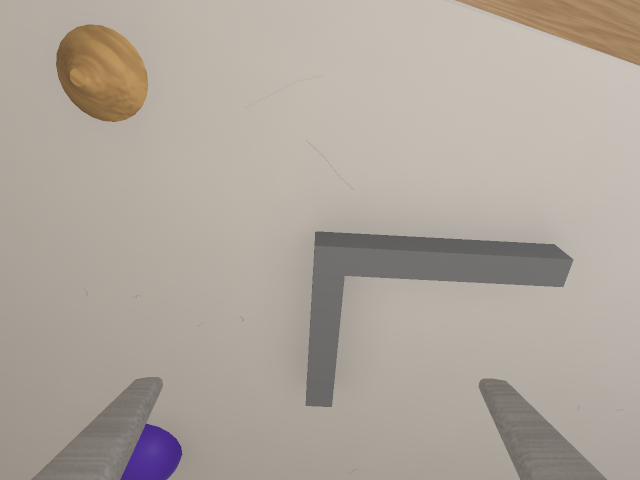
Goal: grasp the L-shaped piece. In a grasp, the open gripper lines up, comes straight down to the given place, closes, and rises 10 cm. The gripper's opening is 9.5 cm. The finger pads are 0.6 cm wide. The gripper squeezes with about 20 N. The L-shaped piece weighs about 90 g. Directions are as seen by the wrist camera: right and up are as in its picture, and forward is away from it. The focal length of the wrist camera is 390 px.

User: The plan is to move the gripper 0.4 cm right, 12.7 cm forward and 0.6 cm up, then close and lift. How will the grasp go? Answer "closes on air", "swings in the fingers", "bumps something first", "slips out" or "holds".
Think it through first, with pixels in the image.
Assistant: Open fingertips: (250, 298) and (402, 298)
Their height above the table: 1.5 cm
Way in: clear.
The fingers overlap it by 0.5 cm from their tips.
Width at the pads: 1.8 cm
Once gripped, the pads press on it head-on.
Weight: about 90 g
Center of mass: (386, 293), 3.9 cm horizontally from the middle of where it's gripped
The pads can hold that.
Answer: holds
